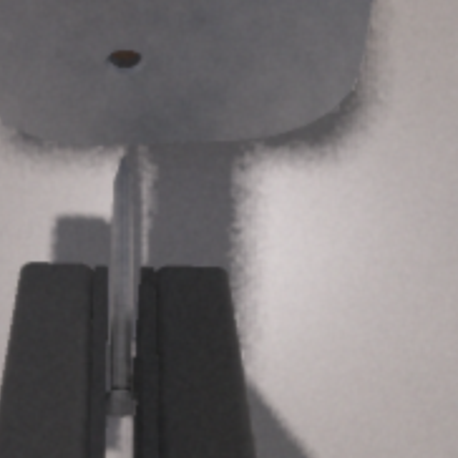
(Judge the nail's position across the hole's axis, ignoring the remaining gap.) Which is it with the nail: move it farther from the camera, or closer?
Move it closer to the camera, 1.3 mm.
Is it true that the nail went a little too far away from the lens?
Yes
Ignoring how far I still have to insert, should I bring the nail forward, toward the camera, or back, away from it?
I should bring it forward.
